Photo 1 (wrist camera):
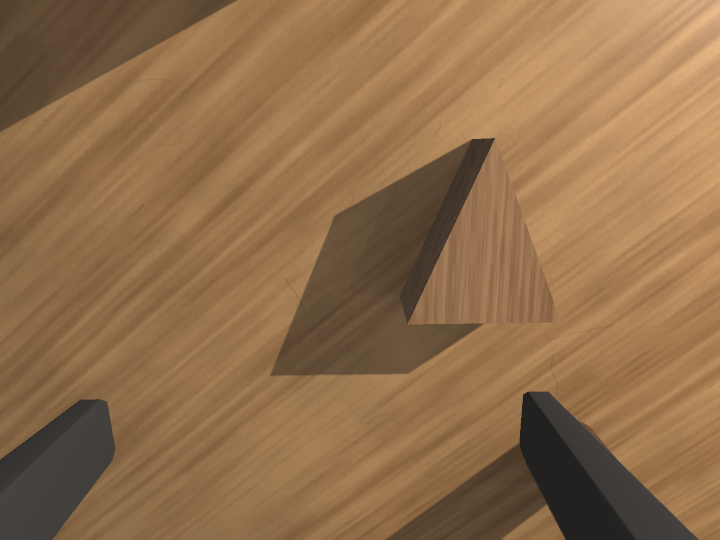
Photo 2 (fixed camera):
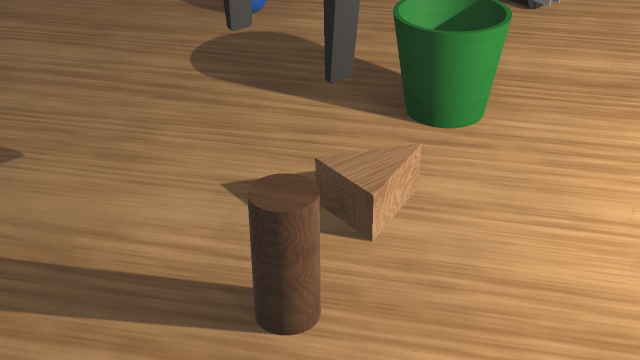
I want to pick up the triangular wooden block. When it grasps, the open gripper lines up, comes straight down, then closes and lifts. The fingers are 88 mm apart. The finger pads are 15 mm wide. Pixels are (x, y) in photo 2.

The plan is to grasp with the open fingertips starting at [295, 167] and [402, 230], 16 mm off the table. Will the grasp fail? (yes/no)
no
